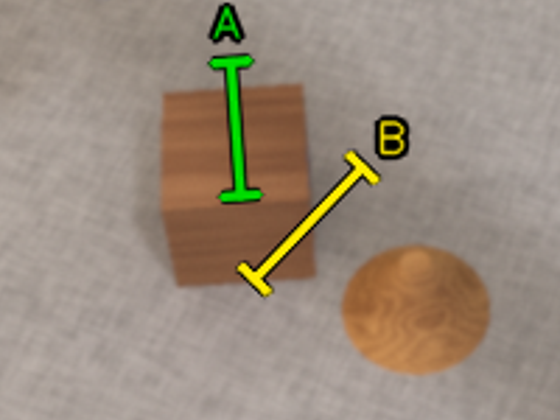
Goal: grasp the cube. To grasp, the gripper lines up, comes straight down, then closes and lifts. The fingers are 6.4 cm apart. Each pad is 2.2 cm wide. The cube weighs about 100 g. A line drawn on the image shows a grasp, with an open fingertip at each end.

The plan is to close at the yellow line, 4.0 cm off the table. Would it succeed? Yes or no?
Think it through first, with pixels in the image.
Open fingertips: [254, 279] and [362, 167]
Way in: clear.
The fingers overlap it by 1.5 cm from their tips.
They meet a corner or a slope.
That's too steep for friction to hold.
Answer: No
